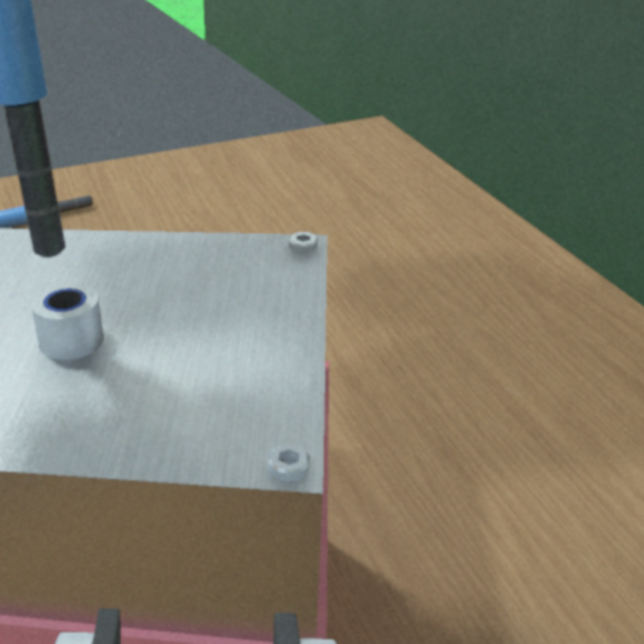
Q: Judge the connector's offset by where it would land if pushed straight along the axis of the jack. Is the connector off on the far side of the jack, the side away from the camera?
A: Yes

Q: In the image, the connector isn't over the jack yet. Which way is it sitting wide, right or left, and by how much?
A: Left, 1.3 mm

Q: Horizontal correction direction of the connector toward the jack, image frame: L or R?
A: R

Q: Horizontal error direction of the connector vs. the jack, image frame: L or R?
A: L

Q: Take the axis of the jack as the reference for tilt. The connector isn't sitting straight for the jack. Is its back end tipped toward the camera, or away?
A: Away

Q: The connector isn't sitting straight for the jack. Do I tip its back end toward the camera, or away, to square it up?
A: Toward

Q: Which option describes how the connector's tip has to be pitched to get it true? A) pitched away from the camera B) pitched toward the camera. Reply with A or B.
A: A
